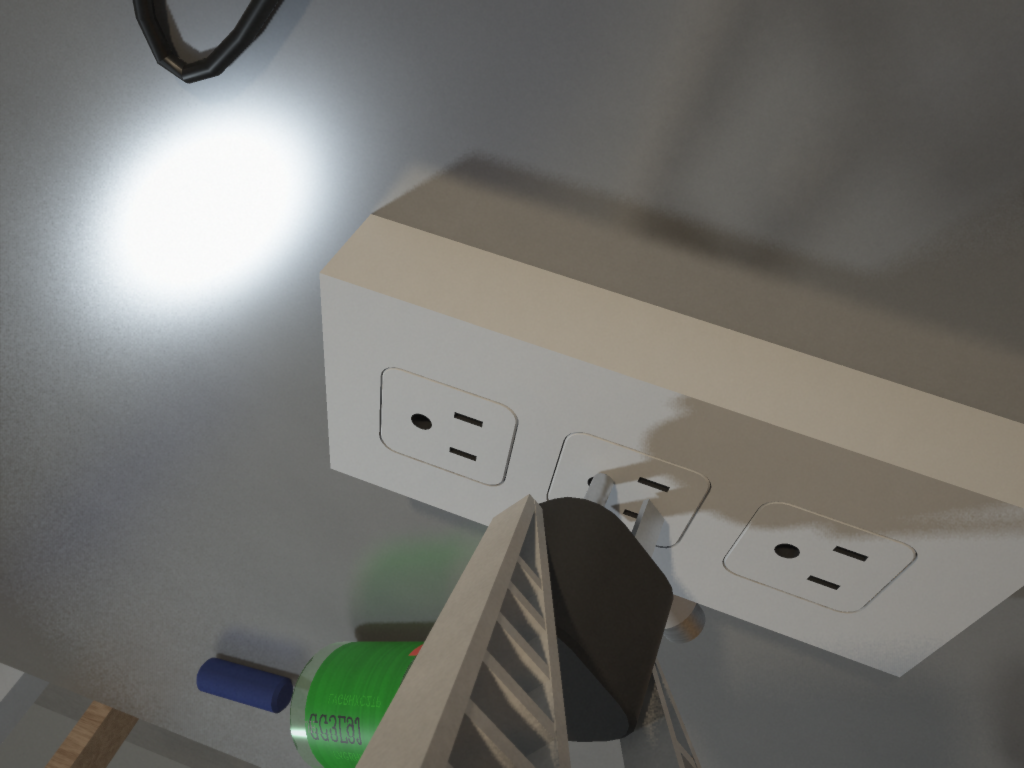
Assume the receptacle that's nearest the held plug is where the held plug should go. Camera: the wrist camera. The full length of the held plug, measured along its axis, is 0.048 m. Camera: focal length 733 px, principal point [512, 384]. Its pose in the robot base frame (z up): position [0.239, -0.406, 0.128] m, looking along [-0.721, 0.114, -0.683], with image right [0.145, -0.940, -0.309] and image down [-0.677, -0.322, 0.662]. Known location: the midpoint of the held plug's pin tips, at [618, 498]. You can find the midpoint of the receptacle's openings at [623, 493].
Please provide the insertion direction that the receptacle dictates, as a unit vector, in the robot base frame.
[0.00, 0.00, -1.00]

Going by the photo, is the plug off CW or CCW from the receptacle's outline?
It's off 39° CW.

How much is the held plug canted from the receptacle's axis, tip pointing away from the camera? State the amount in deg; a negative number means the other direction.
+6

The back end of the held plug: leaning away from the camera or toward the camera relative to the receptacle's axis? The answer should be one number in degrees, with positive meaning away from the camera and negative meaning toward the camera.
-6

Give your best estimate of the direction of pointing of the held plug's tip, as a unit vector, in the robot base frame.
[-0.09, -0.10, -0.99]

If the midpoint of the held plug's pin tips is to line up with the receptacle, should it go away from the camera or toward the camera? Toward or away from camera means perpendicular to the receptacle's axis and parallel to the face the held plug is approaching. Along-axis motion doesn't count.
toward

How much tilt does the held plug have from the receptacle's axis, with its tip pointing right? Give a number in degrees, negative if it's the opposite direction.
+5

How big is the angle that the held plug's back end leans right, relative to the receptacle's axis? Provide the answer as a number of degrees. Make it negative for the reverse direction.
-5

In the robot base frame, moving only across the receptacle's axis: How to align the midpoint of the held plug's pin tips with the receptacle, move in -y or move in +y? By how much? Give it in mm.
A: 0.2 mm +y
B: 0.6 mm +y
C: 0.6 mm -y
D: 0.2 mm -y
C

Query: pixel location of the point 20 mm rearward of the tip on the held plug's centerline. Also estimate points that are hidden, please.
[591, 564]

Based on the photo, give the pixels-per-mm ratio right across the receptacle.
4.5

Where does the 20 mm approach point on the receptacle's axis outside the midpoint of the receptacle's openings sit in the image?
[603, 567]

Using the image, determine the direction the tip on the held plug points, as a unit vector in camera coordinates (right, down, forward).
[0.39, -0.56, 0.73]

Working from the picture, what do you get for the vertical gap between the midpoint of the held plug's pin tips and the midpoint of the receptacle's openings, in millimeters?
1.2 mm

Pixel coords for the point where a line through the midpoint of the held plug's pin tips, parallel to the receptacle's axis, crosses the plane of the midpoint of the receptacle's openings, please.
[619, 494]

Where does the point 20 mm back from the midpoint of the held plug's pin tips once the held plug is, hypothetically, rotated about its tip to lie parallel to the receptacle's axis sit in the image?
[598, 573]
